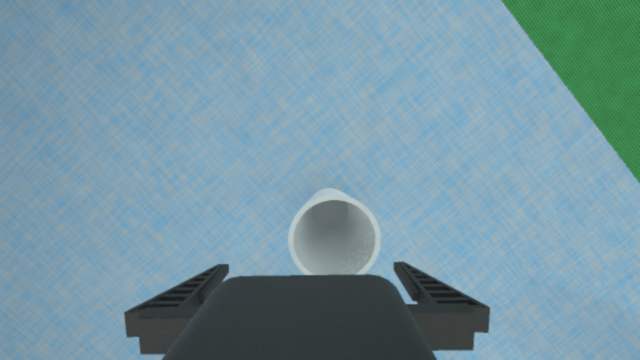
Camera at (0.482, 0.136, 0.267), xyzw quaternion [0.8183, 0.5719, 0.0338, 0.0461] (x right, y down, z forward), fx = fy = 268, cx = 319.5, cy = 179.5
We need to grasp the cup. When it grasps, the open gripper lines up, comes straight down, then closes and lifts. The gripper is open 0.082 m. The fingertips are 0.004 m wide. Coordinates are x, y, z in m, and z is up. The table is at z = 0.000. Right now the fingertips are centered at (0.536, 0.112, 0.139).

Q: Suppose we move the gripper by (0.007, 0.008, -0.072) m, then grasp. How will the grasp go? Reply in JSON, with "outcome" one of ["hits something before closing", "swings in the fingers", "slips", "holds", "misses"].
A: {"outcome": "holds"}

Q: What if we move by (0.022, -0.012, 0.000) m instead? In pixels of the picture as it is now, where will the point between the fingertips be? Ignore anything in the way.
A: (303, 312)

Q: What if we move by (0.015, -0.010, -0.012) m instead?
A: (304, 287)

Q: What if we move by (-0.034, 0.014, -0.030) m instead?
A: (314, 185)

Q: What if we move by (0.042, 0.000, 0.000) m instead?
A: (339, 339)

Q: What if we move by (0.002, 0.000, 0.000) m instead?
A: (312, 271)

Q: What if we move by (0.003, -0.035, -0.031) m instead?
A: (262, 267)

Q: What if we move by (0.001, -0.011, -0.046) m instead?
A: (297, 243)

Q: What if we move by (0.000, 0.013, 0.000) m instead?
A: (335, 258)
